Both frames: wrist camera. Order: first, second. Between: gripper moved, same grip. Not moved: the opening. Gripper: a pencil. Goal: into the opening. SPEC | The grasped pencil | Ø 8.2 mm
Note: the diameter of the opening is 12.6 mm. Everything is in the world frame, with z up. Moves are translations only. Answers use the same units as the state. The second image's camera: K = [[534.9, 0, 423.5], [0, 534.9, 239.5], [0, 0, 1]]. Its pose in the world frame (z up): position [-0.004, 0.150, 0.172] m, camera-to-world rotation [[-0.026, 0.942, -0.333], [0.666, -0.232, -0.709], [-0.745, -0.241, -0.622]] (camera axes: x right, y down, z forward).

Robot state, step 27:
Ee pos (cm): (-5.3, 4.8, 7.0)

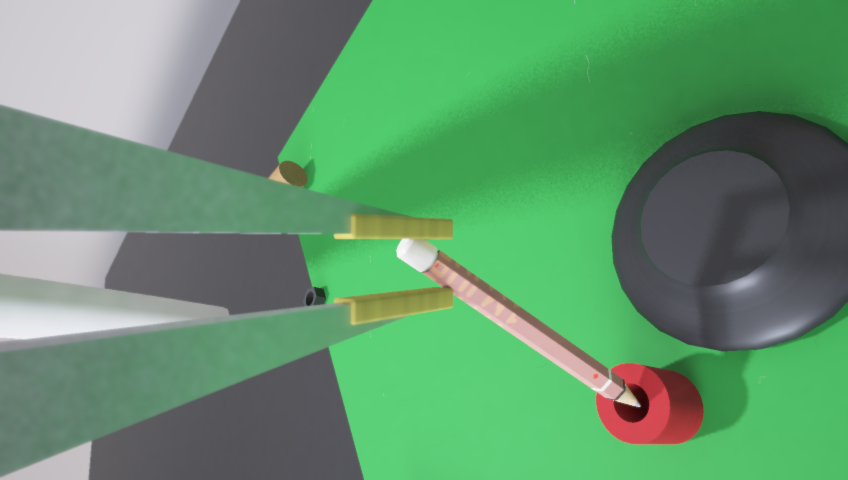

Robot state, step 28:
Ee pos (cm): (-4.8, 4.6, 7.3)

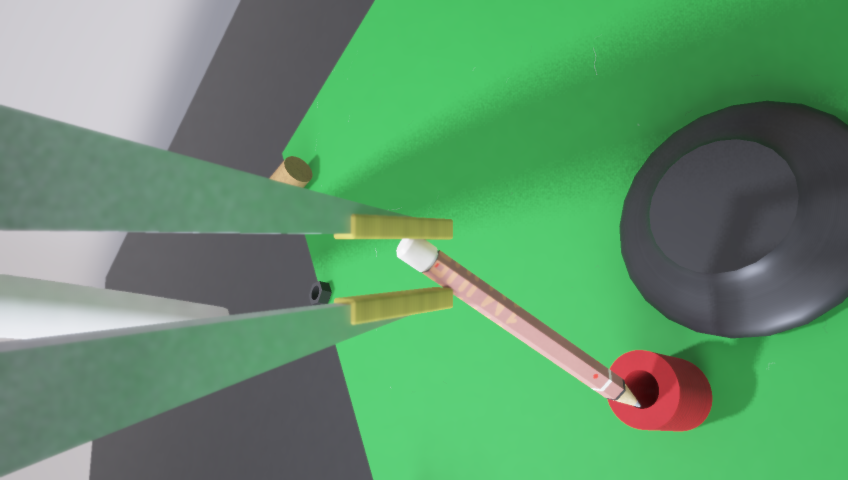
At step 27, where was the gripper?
(-5.3, 4.8, 7.0)
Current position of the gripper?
(-4.8, 4.6, 7.3)
